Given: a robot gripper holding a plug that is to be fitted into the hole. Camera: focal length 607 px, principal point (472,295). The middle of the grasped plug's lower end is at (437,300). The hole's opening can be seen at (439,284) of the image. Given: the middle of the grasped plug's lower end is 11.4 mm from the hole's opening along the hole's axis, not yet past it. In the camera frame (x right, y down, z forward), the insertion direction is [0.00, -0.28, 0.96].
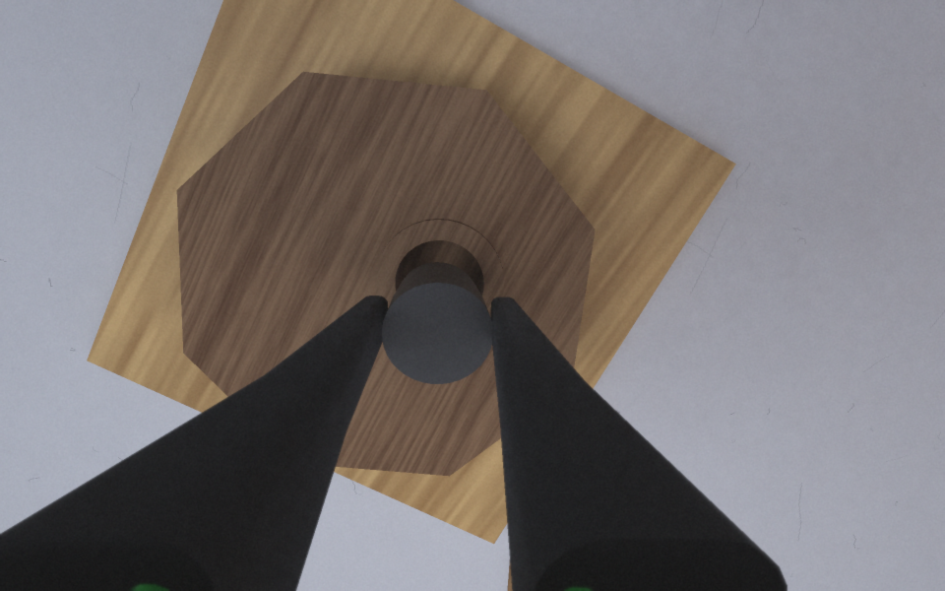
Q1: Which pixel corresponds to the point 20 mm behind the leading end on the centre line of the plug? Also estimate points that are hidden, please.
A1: (437,328)

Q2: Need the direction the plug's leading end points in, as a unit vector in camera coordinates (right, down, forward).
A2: [-0.05, -0.36, 0.93]

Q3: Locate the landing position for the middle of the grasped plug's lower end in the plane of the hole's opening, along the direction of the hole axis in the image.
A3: (439,290)

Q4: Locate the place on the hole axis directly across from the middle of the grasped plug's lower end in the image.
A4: (437,294)

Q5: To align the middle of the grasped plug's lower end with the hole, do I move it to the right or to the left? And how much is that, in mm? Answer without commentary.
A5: Left, 0.4 mm

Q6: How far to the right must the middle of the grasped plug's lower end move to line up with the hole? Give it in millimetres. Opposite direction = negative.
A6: -0.4

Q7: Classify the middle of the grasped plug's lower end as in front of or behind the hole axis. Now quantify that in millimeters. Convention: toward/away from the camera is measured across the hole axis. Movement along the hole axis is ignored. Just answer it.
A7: Behind, 1.9 mm

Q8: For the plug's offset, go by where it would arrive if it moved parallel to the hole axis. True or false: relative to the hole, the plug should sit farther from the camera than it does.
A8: False

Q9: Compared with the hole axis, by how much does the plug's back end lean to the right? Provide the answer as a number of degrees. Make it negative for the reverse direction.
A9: 4

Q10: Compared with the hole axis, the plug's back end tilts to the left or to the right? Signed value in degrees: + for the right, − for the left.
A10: 4

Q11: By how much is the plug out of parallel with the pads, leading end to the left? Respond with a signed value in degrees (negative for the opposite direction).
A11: 3

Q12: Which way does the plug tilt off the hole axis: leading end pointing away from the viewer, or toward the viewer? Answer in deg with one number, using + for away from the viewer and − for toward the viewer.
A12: -4

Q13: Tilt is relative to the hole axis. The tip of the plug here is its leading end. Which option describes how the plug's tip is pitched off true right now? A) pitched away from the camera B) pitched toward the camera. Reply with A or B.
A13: B
